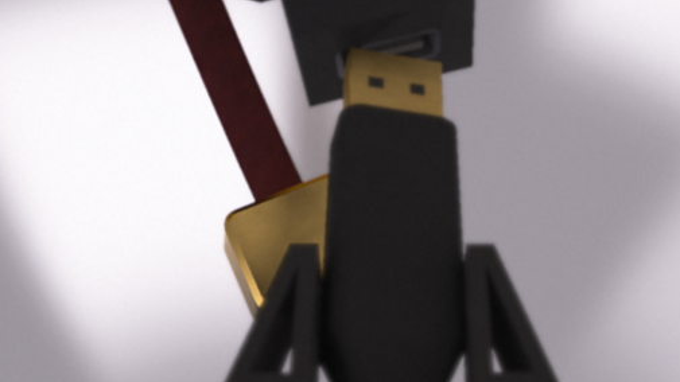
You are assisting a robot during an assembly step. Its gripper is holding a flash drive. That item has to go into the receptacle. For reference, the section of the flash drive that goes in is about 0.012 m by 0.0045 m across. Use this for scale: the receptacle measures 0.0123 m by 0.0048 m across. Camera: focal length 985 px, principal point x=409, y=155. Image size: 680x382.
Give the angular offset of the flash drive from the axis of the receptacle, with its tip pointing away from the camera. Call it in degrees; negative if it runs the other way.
+13
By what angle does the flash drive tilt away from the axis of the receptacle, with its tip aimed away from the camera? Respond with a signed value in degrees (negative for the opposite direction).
+13
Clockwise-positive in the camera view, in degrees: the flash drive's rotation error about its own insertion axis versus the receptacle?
17°
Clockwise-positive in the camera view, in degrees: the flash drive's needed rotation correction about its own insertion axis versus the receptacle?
-17°
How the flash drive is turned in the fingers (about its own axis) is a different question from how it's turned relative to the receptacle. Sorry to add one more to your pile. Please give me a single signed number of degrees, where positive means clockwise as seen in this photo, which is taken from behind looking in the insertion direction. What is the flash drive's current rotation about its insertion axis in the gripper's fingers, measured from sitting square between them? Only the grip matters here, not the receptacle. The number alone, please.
13
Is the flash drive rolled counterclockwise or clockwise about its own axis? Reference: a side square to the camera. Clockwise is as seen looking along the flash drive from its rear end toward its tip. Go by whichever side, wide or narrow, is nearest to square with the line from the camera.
clockwise
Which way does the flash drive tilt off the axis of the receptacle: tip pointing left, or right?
right
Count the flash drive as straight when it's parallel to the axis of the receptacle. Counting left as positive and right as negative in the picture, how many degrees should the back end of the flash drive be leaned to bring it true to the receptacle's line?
-13°
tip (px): x=392, y=66
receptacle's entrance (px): x=388, y=53
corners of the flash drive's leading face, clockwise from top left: x=350, y=45, x=441, y=61, x=432, y=85, x=343, y=70
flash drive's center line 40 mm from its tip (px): x=392, y=339
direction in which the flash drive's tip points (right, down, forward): [-0.01, -0.77, 0.64]
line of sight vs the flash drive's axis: 45°
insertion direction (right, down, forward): [-0.27, -0.84, 0.48]
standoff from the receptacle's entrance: 0.20 cm
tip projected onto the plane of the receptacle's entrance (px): x=388, y=53
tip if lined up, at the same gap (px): x=392, y=65
